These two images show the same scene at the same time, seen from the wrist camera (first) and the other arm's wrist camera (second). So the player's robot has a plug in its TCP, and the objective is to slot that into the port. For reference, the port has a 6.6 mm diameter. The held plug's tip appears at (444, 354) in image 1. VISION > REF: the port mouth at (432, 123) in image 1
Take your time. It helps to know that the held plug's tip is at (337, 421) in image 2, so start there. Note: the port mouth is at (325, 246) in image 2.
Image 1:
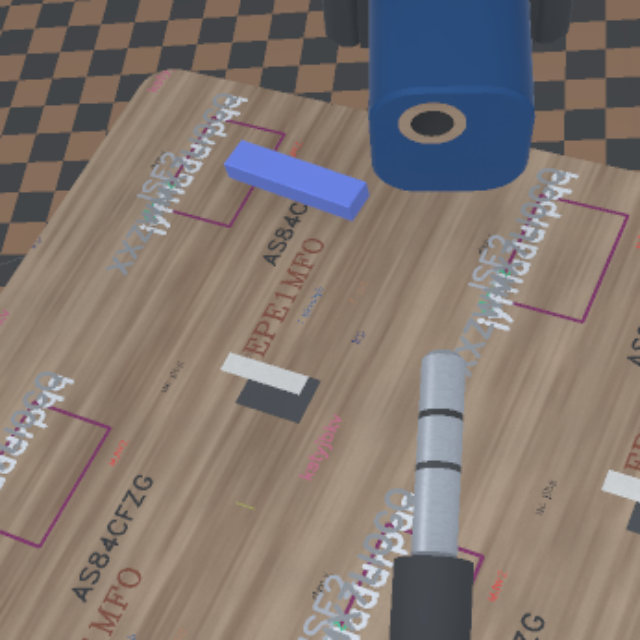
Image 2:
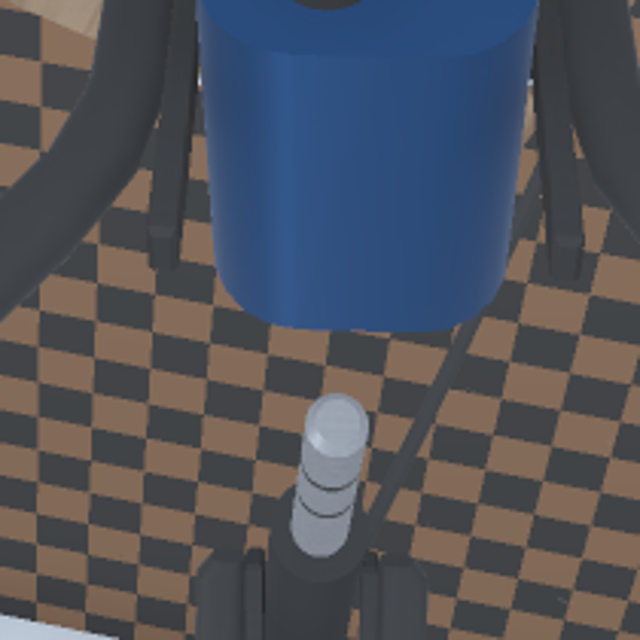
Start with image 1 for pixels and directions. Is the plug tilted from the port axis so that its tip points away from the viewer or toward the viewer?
toward
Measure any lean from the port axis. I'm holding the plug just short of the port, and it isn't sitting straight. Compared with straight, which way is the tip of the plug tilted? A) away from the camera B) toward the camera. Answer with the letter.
B
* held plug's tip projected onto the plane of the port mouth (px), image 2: (340, 219)
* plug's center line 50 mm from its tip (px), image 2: (309, 589)
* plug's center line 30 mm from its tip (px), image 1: (433, 562)
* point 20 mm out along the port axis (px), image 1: (434, 241)
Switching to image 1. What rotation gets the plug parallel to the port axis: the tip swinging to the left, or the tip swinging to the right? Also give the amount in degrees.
left, 4°
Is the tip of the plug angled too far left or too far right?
Too far right
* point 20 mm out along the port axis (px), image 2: (325, 361)
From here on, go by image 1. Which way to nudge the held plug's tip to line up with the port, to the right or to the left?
left
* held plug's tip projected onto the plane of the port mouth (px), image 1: (439, 133)
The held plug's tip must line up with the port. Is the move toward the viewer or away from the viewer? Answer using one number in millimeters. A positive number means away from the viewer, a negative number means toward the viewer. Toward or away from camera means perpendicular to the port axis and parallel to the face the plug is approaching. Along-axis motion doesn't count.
-3
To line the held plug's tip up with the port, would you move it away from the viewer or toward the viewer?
toward
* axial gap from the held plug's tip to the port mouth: 37 mm
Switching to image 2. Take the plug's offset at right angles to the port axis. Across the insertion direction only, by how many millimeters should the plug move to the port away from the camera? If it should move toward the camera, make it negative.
-3 mm
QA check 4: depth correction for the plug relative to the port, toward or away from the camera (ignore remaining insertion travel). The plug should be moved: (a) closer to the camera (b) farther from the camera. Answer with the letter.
a
